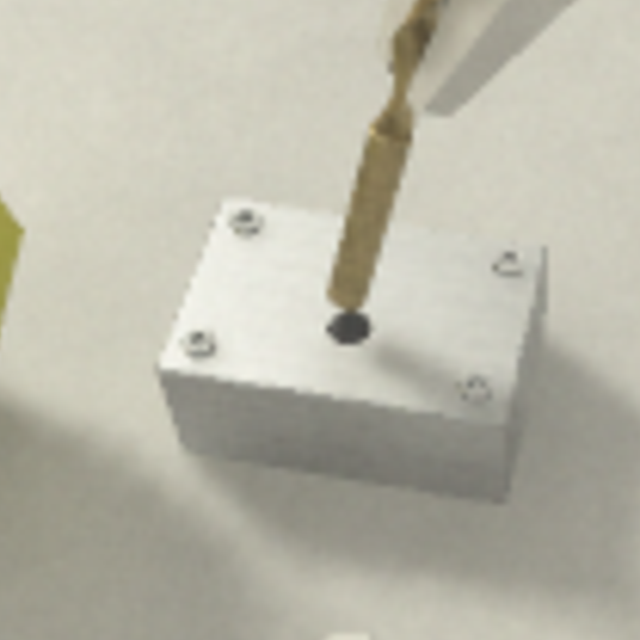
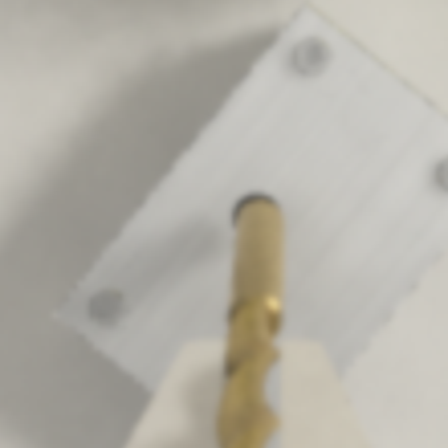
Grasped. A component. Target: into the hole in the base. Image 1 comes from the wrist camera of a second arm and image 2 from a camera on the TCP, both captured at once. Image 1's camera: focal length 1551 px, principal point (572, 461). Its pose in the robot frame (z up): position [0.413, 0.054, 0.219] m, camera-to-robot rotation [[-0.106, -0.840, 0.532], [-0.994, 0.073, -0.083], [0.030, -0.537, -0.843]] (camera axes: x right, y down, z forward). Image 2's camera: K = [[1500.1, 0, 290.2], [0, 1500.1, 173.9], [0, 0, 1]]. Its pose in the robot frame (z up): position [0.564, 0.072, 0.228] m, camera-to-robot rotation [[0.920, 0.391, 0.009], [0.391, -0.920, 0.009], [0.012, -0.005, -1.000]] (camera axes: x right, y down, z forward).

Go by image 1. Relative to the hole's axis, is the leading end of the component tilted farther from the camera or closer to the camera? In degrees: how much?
Closer, 5 deg
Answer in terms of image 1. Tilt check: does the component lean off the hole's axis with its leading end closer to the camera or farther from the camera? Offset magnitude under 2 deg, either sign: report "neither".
Closer
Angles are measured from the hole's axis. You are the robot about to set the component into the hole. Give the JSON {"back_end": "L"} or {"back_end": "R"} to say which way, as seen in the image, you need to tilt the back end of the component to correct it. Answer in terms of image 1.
{"back_end": "L"}
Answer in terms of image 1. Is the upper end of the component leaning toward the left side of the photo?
No
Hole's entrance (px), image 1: (349, 327)
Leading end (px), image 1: (345, 299)
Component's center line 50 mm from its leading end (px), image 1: (418, 32)
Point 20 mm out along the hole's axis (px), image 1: (337, 244)
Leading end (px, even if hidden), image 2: (261, 221)
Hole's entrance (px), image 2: (256, 218)
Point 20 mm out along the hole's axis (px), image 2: (255, 222)
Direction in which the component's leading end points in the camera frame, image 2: [0.00, -0.29, 0.96]
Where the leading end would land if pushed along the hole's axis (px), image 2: (261, 220)
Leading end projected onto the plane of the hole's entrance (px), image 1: (349, 324)
